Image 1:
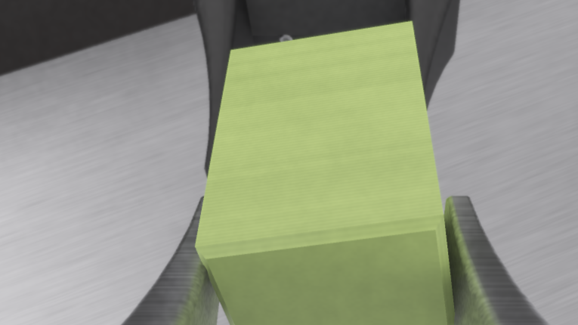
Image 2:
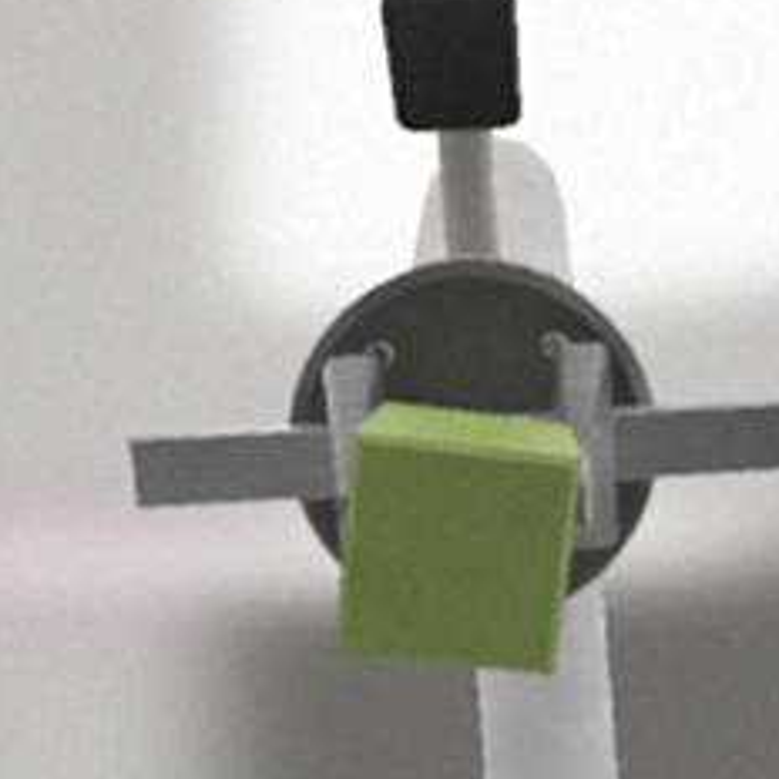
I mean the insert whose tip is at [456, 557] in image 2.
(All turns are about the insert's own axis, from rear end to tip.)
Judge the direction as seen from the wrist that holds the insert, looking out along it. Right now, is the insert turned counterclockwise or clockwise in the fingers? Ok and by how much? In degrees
Counterclockwise, 10°

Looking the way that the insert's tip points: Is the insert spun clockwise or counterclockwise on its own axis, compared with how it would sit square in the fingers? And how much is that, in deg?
Counterclockwise, 10°

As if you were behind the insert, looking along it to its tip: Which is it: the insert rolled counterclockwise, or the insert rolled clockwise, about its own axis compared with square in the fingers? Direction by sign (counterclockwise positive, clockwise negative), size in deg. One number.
10
